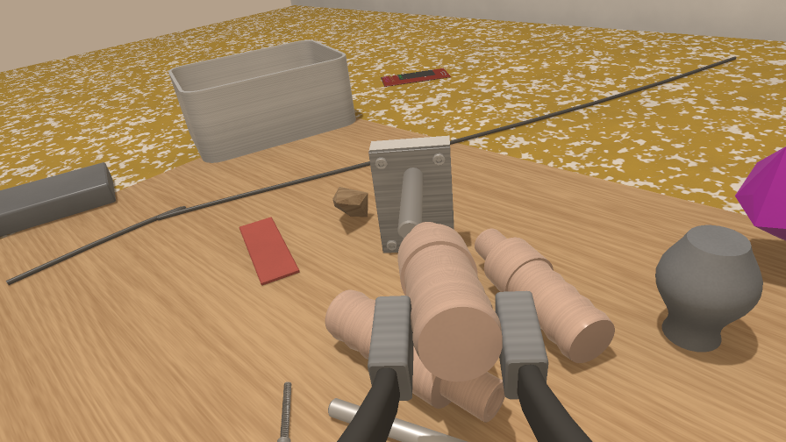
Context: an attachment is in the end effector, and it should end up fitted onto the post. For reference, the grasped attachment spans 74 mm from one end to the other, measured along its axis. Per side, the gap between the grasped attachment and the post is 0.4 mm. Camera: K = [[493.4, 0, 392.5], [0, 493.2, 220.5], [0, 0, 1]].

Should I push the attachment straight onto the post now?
Not yet. Tilt the attachment's back end 6 deg left and 15 deg farther from the camera, pivoting on its leading end. Move the attachment 7.0 mm left and 2.0 mm farther from the camera. Then guide it straight on.

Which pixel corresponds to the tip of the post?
(409, 231)

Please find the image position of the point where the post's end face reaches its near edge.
(409, 222)

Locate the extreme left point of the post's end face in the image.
(399, 231)

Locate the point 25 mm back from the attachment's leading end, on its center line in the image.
(435, 265)

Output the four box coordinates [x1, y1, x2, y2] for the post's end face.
[399, 222, 419, 239]

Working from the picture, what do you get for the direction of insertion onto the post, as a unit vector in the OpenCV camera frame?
[0.06, -0.53, 0.84]

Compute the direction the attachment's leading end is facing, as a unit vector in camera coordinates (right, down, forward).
[-0.04, -0.30, 0.95]

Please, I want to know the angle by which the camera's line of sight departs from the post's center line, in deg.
34

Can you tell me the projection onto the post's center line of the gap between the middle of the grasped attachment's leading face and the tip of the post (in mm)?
8.4

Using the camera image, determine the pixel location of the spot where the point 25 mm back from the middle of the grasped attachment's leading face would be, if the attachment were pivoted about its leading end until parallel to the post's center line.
(426, 282)

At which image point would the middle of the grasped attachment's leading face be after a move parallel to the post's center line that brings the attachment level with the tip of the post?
(427, 227)
